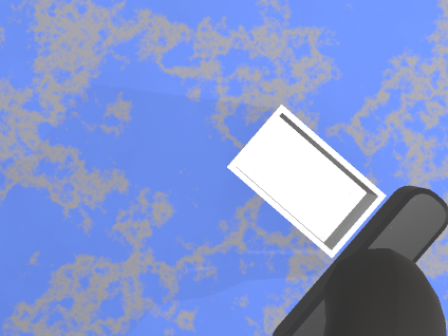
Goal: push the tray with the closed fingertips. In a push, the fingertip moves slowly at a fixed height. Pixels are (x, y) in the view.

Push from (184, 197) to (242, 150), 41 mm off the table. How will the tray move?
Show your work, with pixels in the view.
In the view, it goes mostly right.
The center of mass is at (303, 179).
The push's line passes above the center of mass.
Pushing right, above the center of mass, turns it clockwise.
Answer: It slides, and turns clockwise by about 15° (seen from above).
